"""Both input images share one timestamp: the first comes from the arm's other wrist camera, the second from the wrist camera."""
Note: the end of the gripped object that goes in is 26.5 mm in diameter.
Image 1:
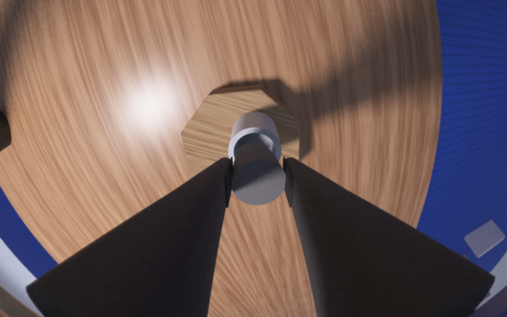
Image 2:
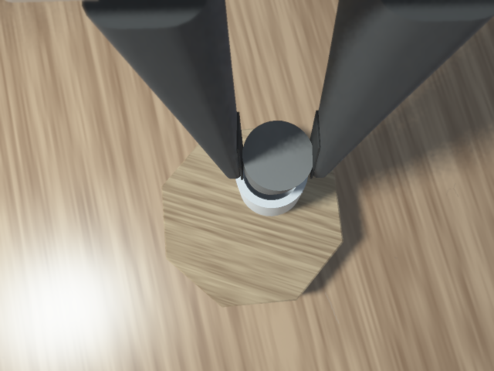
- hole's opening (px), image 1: (254, 152)
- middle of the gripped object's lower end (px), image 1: (253, 158)
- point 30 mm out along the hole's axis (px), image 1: (255, 178)
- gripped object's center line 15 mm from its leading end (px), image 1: (256, 171)
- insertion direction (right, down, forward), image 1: [0.00, -0.47, 0.88]
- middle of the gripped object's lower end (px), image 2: (270, 170)
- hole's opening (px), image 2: (271, 171)
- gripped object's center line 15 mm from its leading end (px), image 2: (274, 162)
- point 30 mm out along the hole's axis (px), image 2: (272, 155)
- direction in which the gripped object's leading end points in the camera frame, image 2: [-0.07, 0.16, 0.99]
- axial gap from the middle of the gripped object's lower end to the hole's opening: 6.7 mm
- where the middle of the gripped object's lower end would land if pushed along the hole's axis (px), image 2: (270, 173)
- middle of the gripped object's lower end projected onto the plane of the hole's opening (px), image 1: (253, 153)
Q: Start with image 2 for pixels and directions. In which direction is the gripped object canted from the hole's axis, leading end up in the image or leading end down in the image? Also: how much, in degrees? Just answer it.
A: 0.1° up
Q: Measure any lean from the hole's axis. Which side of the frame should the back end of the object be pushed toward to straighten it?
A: Left
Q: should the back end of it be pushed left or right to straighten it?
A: left
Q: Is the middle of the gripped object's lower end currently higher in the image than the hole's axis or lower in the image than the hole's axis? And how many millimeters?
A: 0.7 mm lower
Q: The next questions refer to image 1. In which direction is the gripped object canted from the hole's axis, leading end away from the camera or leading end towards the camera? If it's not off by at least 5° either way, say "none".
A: none
